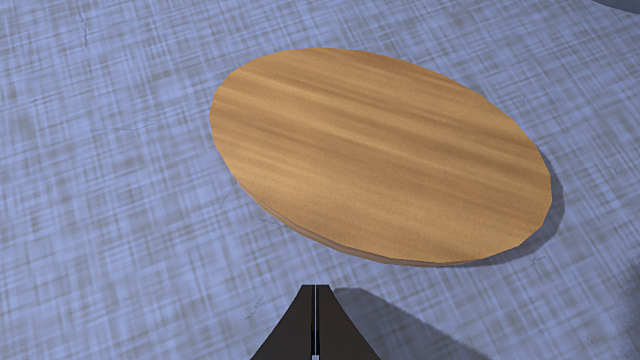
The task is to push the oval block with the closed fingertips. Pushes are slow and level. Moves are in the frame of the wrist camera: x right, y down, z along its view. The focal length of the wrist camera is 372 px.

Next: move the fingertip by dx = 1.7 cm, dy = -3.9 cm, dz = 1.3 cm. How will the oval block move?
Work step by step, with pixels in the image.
The push goes from (315, 296) to (363, 175).
In the image, it goes mostly up.
The center of mass is at (372, 153).
The push's line passes through the center of mass.
Pushing up, through the center of mass, slides it with almost no turn.
Answer: It slides along with almost no turn.

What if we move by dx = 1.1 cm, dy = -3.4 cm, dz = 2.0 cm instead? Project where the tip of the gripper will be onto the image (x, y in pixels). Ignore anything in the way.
(346, 188)
